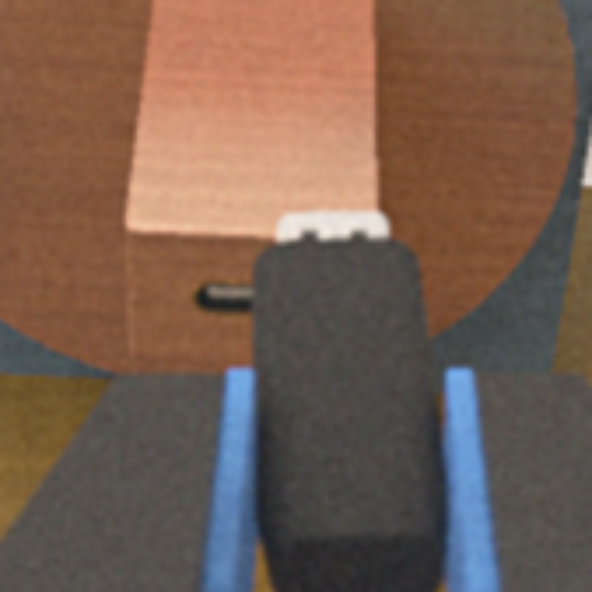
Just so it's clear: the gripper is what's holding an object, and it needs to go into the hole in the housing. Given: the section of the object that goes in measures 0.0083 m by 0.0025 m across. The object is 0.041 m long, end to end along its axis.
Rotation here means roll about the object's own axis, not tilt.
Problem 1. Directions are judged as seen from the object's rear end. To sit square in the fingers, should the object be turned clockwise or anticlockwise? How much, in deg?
0.2 deg clockwise
